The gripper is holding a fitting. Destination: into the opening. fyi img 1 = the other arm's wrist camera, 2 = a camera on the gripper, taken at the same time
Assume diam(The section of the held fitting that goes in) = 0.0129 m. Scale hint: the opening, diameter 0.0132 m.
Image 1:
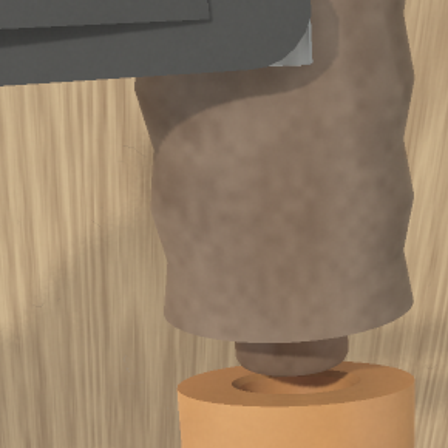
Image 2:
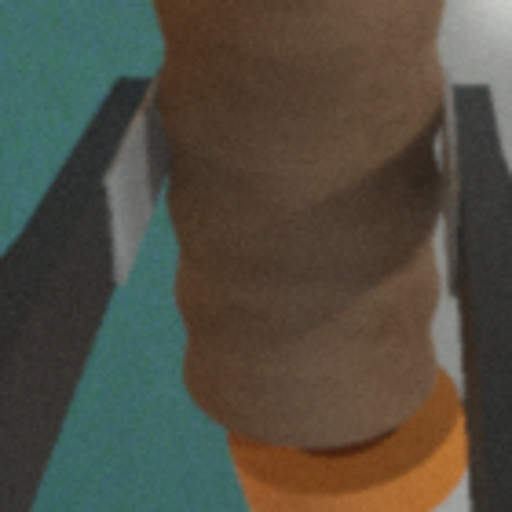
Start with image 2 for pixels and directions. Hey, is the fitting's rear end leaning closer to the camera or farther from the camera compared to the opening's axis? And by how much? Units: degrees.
3° closer
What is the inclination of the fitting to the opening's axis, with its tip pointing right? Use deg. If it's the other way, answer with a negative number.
-10
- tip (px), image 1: (292, 356)
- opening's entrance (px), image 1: (296, 380)
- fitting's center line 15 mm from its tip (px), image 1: (284, 224)
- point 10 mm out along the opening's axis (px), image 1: (292, 290)
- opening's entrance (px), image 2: (342, 415)
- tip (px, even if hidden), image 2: (311, 406)
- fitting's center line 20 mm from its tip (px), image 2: (306, 264)
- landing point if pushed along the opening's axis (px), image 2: (315, 420)
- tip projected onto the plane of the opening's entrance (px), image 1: (293, 376)
